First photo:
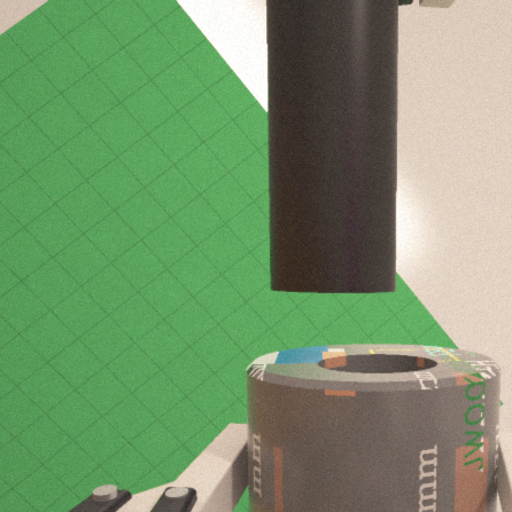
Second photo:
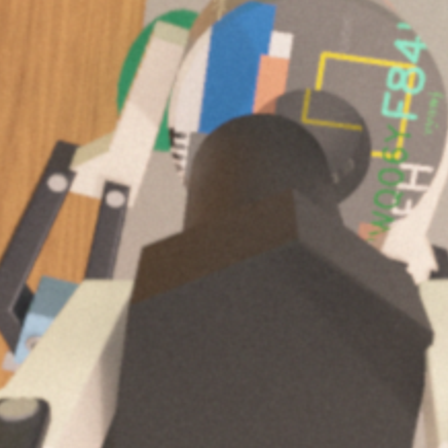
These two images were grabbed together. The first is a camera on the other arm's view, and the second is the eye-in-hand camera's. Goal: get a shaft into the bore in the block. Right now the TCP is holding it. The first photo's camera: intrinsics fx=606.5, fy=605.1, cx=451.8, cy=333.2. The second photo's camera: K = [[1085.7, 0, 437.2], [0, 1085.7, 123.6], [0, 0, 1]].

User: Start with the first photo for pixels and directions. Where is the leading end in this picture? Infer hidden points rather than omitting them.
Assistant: (334, 290)
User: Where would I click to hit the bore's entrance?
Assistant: (378, 362)
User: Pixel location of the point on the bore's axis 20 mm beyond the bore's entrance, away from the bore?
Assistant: (378, 288)
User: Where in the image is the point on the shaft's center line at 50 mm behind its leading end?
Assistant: (333, 87)
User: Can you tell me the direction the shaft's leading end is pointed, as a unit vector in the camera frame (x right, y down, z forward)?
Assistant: [-0.02, 0.99, 0.11]
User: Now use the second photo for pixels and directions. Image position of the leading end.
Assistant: (260, 179)
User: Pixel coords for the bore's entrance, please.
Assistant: (307, 151)
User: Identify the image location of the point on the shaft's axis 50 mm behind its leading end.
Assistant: (265, 265)
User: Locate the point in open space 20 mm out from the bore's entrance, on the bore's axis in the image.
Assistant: (312, 177)
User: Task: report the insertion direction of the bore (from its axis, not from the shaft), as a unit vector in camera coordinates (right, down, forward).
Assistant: [-0.17, -0.27, 0.95]
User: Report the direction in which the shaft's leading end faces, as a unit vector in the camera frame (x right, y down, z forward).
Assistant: [-0.17, -0.27, 0.95]
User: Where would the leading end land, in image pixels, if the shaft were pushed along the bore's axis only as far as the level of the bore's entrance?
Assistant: (259, 154)
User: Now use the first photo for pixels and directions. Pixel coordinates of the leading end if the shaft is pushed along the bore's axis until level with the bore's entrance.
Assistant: (334, 364)
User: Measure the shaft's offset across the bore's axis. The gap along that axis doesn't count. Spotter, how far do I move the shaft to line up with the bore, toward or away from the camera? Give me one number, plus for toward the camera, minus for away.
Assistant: -3.0 mm
